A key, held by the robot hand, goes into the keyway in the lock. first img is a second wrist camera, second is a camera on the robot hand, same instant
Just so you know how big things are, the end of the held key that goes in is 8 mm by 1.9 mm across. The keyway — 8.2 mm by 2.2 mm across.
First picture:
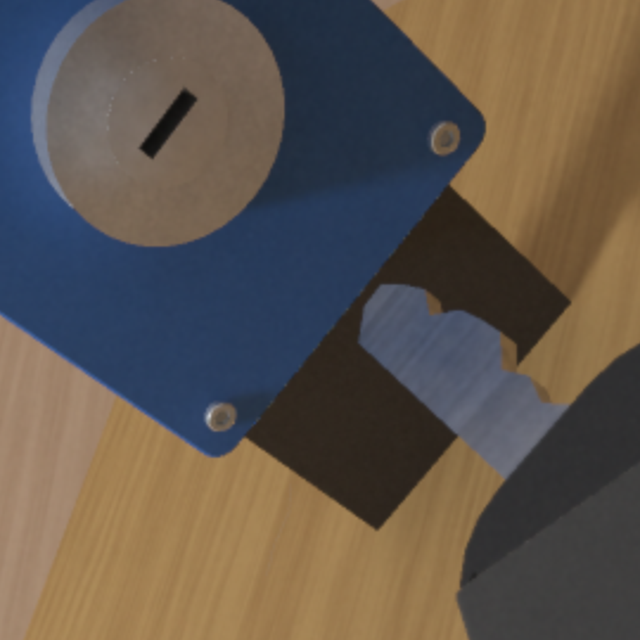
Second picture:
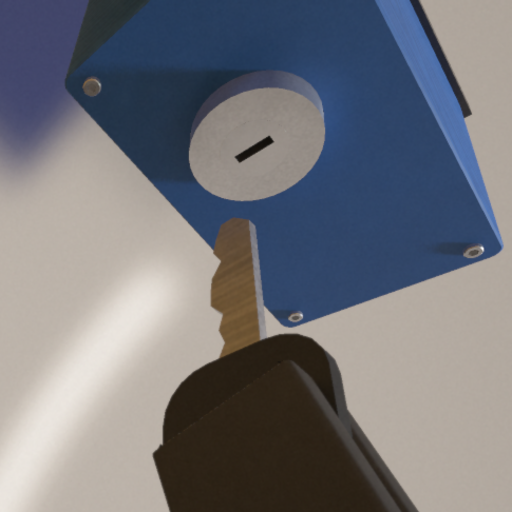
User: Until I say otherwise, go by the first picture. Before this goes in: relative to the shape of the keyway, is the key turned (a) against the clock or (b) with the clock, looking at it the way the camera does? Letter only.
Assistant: a
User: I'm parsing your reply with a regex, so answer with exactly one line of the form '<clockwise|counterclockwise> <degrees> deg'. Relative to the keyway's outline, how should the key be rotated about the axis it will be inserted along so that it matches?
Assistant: clockwise 3 deg
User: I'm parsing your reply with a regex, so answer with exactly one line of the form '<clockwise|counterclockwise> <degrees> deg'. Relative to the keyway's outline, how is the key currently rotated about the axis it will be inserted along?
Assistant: counterclockwise 3 deg
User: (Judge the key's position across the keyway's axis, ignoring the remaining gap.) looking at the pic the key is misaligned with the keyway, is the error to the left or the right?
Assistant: to the right
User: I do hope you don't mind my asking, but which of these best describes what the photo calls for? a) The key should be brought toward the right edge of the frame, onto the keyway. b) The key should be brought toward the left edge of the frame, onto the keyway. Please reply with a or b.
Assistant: b
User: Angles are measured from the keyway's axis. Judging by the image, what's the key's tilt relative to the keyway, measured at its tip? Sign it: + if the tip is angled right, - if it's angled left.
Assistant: 3°
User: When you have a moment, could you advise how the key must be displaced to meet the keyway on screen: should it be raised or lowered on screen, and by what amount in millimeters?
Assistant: Raised, 9.0 mm
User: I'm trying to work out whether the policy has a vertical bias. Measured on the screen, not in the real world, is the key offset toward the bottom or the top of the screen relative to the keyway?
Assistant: Bottom
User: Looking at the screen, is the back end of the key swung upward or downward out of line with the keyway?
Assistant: downward
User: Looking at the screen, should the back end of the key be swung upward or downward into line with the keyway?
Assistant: upward
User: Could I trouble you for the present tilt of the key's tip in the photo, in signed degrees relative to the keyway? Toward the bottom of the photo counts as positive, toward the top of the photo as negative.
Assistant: -2°
